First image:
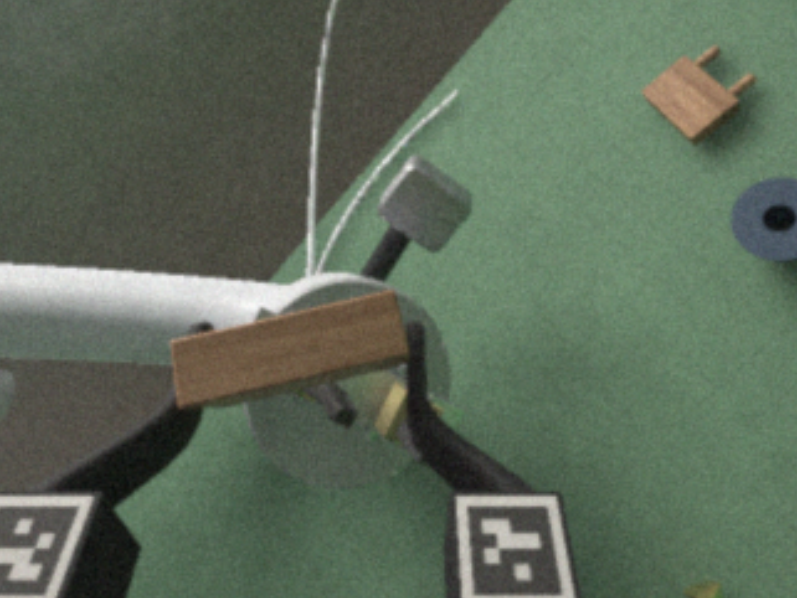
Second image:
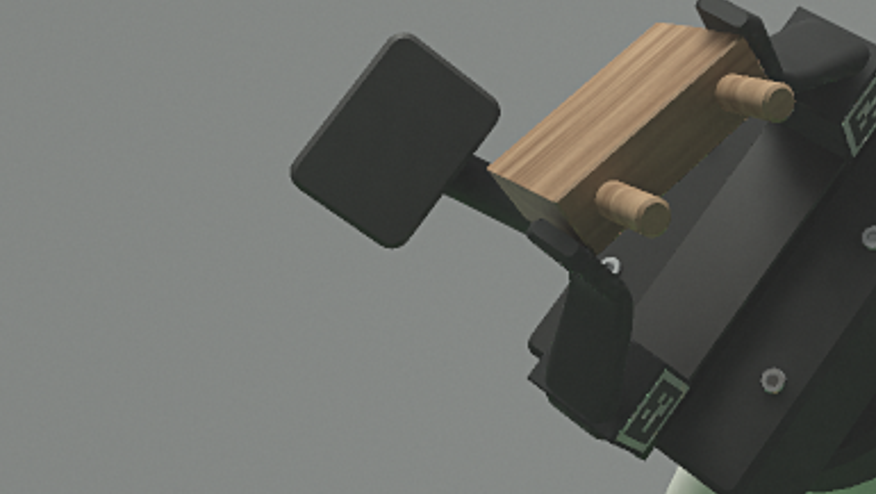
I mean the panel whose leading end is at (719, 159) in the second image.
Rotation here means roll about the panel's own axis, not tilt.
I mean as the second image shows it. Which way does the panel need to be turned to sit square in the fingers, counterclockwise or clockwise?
counterclockwise
